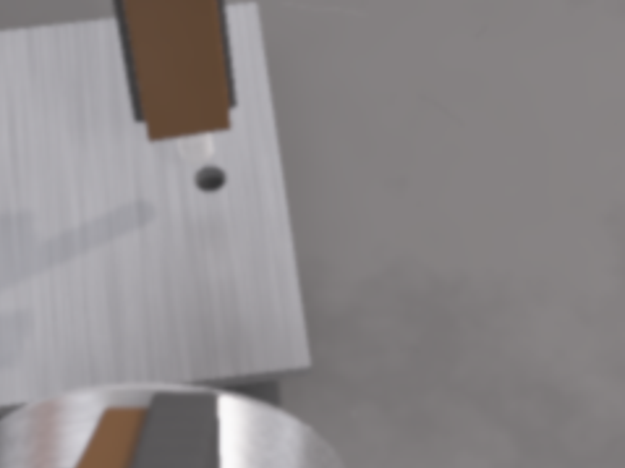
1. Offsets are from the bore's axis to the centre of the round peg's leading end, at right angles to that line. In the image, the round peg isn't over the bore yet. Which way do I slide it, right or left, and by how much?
Right, 2 mm
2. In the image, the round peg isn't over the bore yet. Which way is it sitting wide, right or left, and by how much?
Left, 2 mm
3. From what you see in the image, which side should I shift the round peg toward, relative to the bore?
The right
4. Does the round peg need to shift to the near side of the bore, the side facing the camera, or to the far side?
far
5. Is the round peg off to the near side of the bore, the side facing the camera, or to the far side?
near
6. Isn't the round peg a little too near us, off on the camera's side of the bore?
Yes
